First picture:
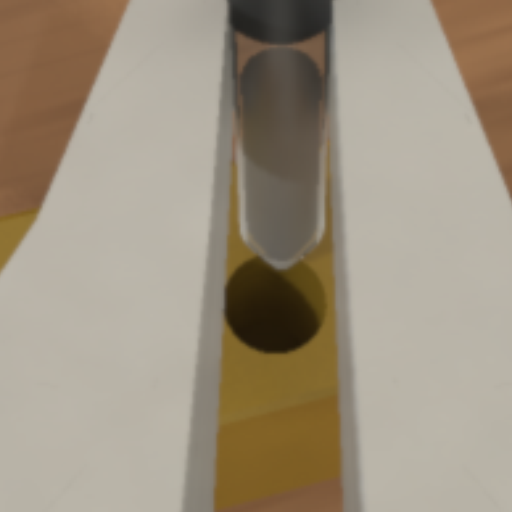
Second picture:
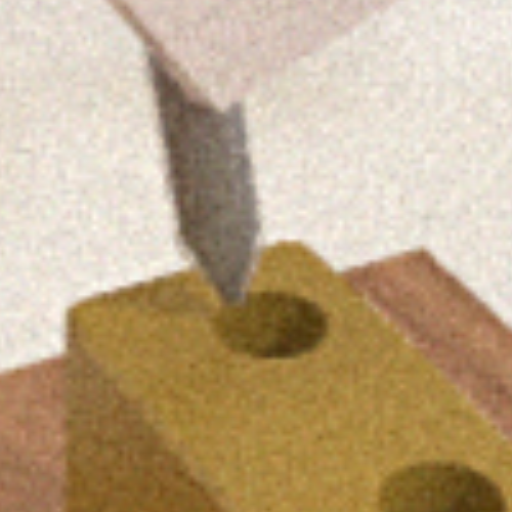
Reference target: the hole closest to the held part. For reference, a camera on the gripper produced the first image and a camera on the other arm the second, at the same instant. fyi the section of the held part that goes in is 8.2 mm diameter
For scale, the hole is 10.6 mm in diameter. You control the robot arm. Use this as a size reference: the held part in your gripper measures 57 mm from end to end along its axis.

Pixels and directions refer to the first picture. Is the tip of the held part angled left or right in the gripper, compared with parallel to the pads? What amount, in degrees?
0 degrees
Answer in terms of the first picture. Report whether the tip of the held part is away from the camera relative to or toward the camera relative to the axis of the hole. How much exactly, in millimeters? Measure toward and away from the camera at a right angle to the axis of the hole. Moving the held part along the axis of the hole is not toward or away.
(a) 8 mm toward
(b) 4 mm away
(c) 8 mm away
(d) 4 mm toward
b
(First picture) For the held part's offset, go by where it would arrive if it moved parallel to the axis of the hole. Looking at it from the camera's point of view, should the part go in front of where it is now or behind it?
front
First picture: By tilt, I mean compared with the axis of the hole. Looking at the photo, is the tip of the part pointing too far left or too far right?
It's pointing too far right.
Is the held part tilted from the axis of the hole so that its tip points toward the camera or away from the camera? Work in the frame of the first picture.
Toward
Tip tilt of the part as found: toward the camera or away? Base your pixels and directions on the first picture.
As found, the tip is tilted 10° toward the camera.
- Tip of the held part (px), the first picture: (282, 260)
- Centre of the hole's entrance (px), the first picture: (274, 303)
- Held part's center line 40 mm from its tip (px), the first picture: (280, 22)
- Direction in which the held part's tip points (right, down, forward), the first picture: [0.00, 0.60, 0.80]
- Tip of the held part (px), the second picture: (232, 300)
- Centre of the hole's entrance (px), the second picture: (271, 324)
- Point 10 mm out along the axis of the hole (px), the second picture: (277, 229)
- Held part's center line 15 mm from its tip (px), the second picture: (209, 165)
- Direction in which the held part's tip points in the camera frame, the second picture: [0.18, 0.63, 0.76]
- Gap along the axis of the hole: 3 mm
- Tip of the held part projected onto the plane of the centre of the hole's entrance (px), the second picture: (230, 325)
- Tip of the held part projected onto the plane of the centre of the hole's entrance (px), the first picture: (280, 268)
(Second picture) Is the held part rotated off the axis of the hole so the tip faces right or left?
Right
